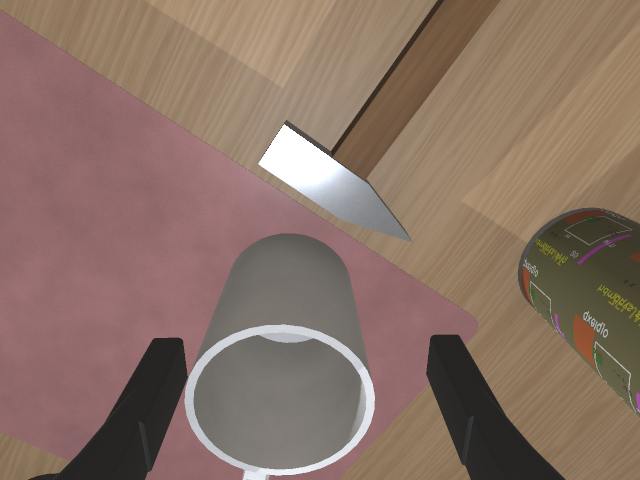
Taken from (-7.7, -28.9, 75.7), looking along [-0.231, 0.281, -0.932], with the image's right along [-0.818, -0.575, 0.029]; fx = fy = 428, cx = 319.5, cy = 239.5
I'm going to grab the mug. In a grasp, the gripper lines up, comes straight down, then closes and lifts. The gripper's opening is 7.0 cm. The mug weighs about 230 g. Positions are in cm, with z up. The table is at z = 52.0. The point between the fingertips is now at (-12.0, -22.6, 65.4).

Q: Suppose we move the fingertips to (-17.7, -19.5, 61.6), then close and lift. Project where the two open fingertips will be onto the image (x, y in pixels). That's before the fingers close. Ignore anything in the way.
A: (293, 416) and (459, 413)

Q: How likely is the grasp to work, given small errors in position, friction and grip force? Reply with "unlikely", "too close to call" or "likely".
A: too close to call

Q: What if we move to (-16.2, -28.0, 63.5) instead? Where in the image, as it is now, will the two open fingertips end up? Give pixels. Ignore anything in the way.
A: (404, 263) and (622, 261)

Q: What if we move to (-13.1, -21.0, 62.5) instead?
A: (211, 353) and (401, 351)
